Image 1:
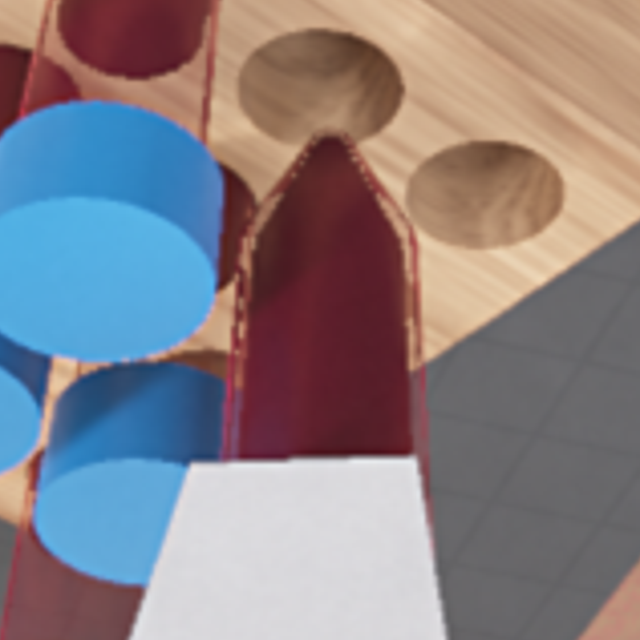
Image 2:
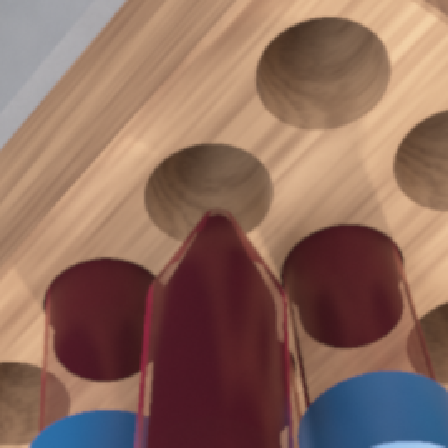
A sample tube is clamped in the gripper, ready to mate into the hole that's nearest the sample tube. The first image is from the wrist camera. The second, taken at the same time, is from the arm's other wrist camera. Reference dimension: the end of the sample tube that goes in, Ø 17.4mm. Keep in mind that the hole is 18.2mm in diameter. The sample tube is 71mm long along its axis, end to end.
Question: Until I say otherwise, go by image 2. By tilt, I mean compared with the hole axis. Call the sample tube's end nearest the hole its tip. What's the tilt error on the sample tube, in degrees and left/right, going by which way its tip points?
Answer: 5° right
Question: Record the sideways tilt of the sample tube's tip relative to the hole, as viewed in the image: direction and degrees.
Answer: Right, 5°
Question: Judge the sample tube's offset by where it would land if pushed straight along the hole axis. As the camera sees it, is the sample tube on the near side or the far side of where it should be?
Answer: the near side
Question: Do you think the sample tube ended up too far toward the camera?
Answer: Yes
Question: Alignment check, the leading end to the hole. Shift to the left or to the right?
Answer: Left
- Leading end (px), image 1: (330, 143)
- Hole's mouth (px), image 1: (320, 90)
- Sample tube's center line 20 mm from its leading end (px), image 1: (328, 285)
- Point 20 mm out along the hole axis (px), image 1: (317, 235)
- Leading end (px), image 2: (218, 220)
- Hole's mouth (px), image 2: (209, 195)
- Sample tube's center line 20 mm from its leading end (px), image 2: (216, 332)
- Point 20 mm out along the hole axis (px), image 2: (220, 297)
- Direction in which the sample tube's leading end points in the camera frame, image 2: [0.04, -0.49, 0.87]
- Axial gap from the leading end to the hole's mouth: 6.9 mm
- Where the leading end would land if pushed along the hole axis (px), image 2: (214, 188)
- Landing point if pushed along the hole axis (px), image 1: (331, 96)
